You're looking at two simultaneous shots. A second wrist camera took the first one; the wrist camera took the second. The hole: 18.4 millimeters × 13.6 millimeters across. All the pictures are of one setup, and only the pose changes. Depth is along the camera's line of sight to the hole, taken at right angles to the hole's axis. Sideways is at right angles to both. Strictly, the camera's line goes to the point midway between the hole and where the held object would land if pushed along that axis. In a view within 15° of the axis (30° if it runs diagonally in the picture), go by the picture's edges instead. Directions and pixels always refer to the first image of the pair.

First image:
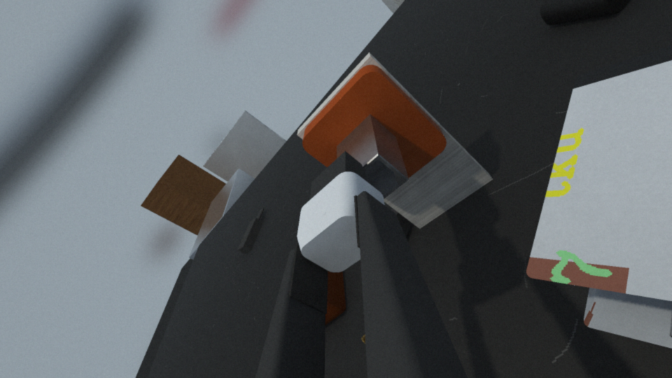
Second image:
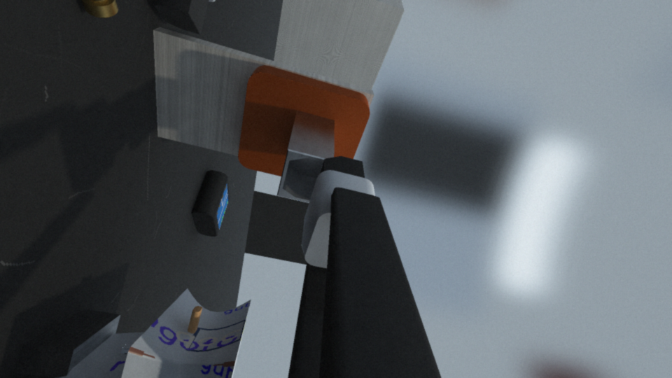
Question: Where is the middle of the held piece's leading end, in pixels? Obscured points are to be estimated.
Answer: (341, 176)
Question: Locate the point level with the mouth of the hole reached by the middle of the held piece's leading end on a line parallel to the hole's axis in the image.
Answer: (341, 176)
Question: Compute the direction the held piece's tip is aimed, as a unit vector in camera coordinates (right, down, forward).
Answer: [0.02, -0.61, 0.79]

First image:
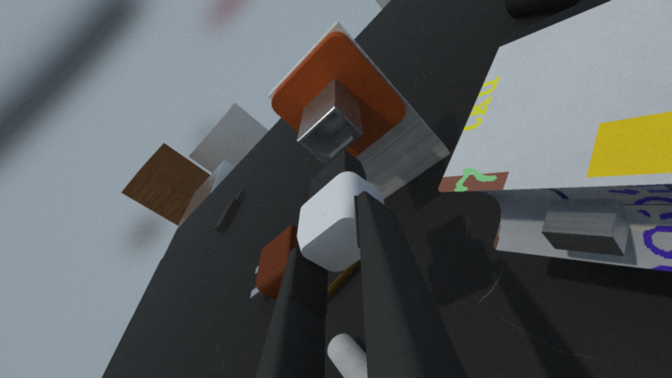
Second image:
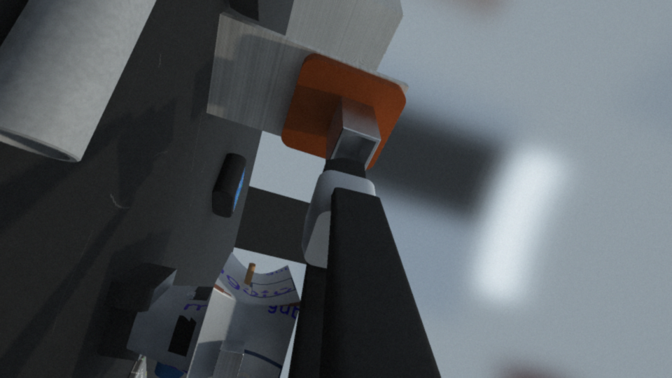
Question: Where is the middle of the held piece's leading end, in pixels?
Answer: (340, 174)
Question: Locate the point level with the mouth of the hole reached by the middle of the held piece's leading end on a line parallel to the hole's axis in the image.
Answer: (340, 147)
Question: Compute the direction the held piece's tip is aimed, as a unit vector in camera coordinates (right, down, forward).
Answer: [0.01, -0.64, 0.77]

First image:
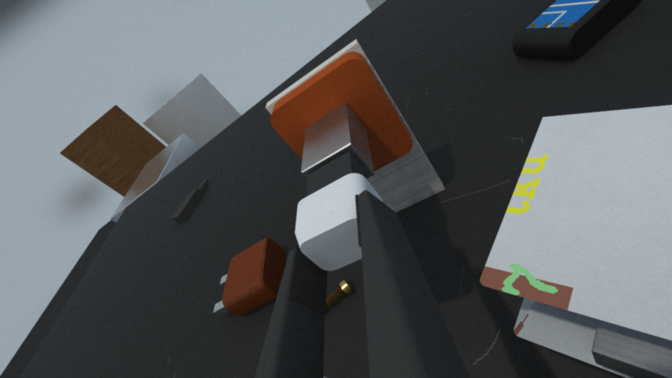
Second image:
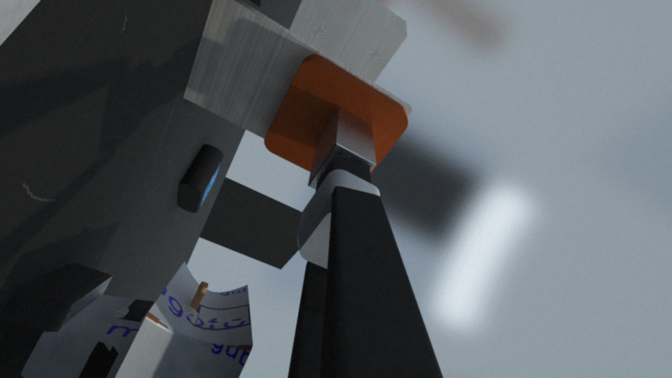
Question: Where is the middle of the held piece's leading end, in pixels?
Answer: (338, 174)
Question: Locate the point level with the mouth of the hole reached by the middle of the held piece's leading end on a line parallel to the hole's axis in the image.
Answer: (338, 173)
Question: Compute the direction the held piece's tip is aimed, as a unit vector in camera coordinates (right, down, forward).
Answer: [-0.02, -0.64, 0.77]

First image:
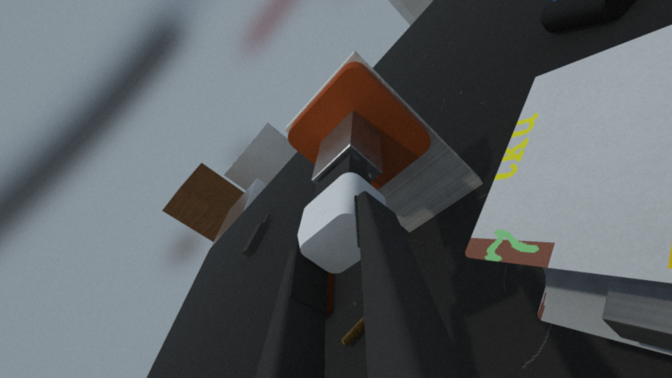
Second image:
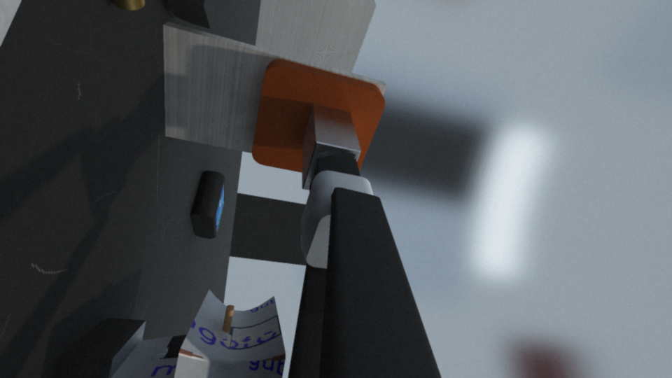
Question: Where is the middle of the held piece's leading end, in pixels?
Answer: (346, 180)
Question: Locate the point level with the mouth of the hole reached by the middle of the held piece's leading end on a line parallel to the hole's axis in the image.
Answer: (346, 176)
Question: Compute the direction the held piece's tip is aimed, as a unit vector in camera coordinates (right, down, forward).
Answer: [0.08, -0.56, 0.82]

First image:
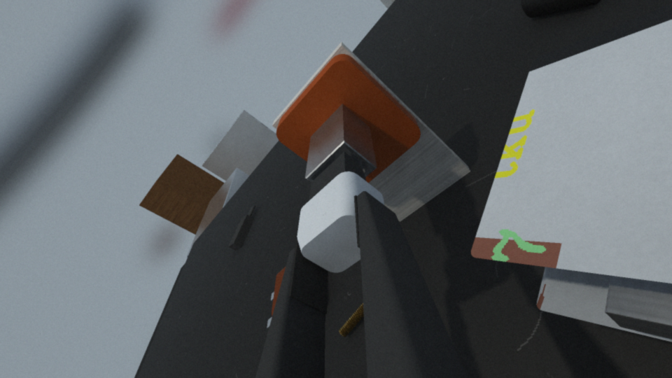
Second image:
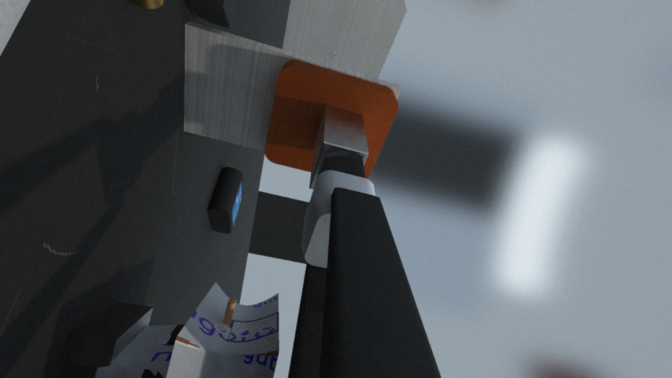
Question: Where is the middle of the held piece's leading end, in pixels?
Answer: (340, 177)
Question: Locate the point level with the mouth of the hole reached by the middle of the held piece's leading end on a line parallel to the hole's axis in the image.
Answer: (340, 173)
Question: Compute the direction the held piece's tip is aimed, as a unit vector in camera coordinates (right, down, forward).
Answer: [0.00, -0.60, 0.80]

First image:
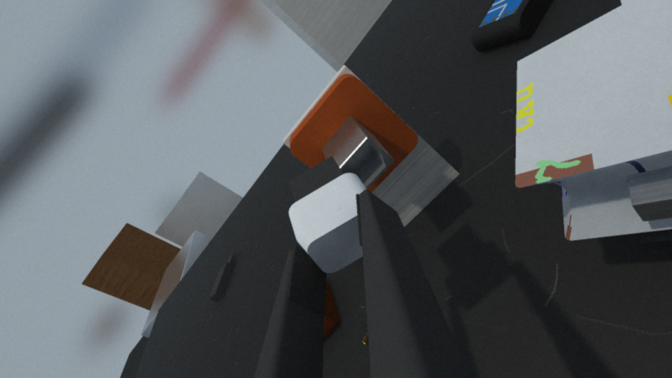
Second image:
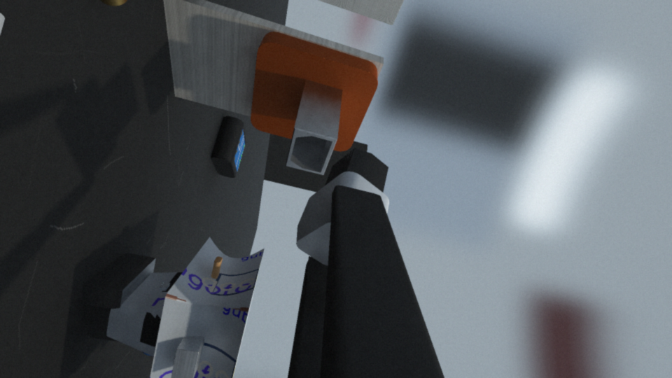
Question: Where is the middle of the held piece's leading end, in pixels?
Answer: (318, 181)
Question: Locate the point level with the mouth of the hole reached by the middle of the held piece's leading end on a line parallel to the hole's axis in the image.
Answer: (314, 167)
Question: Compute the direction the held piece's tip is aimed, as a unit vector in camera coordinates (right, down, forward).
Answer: [-0.30, -0.54, 0.79]
